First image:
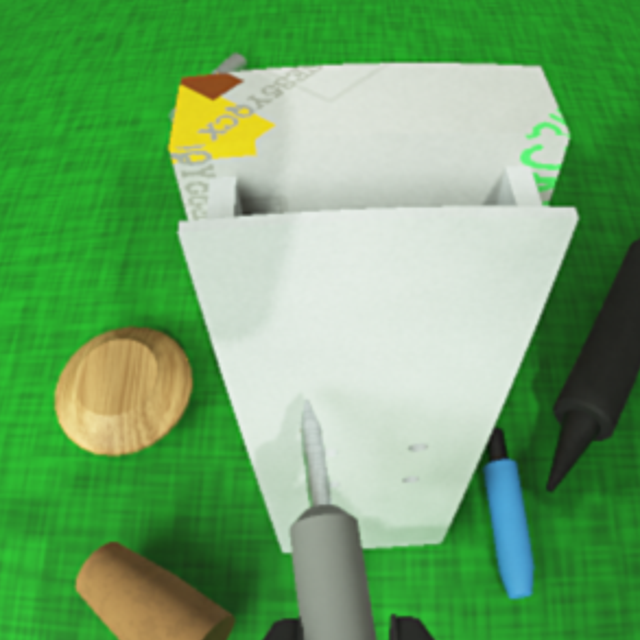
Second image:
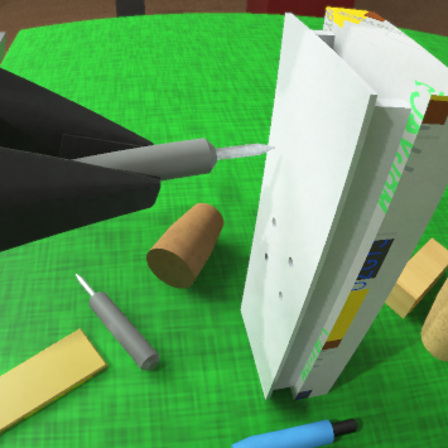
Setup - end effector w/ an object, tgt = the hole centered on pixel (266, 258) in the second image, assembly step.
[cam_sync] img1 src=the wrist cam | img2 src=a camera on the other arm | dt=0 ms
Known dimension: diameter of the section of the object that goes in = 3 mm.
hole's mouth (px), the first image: [330, 484]
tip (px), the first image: [306, 399]
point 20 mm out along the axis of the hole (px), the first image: [336, 586]
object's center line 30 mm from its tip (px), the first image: [336, 616]
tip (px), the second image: [274, 147]
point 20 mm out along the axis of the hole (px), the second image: [204, 265]
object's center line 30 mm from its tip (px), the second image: [158, 162]
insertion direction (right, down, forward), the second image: [0.99, -0.13, 0.06]
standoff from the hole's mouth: 2.7 mm
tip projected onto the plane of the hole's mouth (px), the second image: [284, 146]
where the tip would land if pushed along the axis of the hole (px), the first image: [305, 382]
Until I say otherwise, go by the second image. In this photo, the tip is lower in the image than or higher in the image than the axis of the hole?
higher
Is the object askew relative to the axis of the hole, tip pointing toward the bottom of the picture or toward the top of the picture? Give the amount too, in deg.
up, 3.3 degrees
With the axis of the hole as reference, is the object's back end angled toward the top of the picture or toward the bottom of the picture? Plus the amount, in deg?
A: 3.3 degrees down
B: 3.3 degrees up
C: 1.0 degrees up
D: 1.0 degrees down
A
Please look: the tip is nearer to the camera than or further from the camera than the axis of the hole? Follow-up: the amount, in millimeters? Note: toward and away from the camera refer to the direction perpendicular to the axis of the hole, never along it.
nearer, 26.4 mm
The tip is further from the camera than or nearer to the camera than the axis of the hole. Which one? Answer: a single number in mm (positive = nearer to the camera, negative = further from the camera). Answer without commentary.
26.4
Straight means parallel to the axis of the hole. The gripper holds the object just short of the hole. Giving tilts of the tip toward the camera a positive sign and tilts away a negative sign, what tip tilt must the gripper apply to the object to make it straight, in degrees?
+3.3°
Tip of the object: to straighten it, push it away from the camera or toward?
Toward
